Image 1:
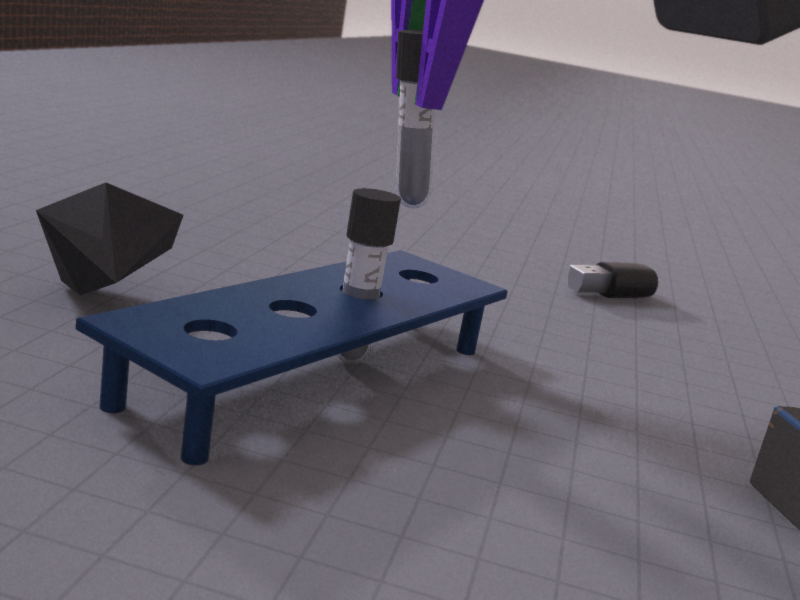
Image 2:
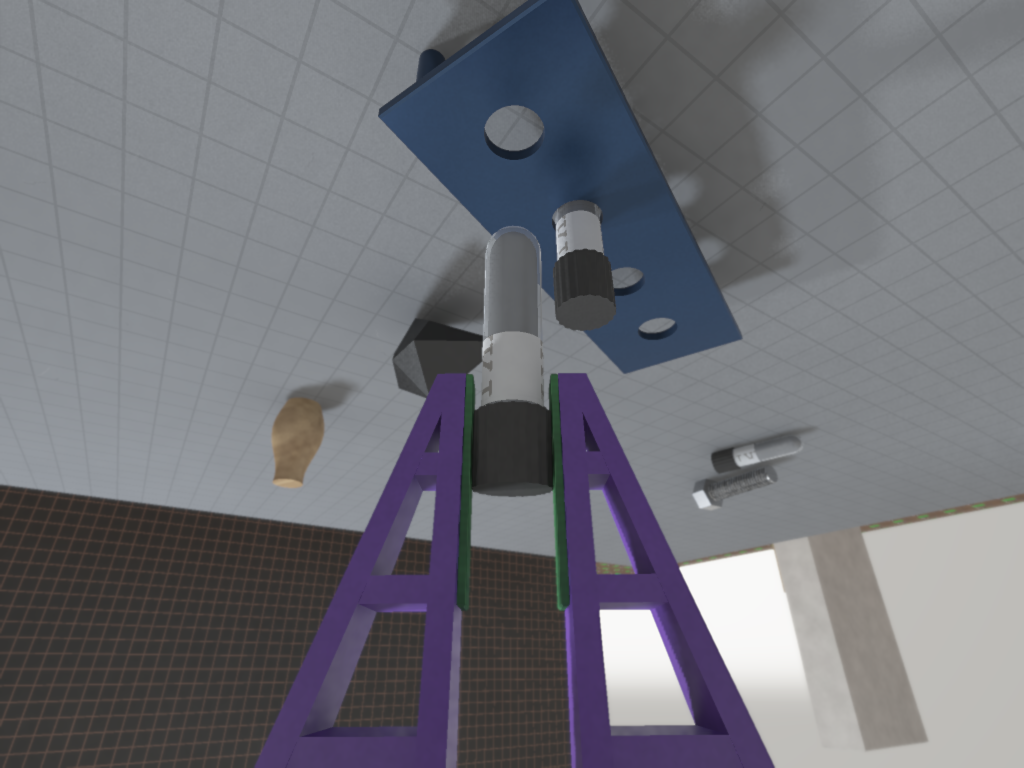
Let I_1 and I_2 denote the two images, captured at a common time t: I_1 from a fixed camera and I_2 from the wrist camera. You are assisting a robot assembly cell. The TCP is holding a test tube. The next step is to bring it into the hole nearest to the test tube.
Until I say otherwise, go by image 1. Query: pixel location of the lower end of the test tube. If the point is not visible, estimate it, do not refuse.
(412, 207)
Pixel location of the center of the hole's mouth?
(418, 276)
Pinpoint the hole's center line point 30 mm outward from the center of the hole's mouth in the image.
(440, 160)
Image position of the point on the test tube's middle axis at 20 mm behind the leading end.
(417, 126)
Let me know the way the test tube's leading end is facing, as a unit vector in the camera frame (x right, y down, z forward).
[-0.05, 0.93, 0.36]
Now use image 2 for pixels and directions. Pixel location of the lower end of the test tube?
(513, 232)
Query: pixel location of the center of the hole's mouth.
(514, 134)
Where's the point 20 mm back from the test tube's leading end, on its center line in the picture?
(512, 343)
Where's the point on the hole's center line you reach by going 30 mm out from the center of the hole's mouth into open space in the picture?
(515, 270)
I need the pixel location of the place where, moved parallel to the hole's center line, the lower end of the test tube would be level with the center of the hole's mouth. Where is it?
(512, 158)
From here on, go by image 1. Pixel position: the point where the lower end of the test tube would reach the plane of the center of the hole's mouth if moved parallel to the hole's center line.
(400, 275)
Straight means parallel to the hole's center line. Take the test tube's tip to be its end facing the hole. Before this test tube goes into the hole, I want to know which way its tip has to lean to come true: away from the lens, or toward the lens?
Toward the lens
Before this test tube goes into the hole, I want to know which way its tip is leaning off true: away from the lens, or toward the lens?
Away from the lens
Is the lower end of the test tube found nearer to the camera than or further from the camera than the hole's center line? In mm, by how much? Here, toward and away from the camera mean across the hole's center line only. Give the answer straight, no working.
1.7 mm nearer
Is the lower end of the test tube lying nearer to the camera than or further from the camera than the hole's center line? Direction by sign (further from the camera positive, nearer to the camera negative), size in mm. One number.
-1.7
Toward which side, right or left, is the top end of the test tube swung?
left
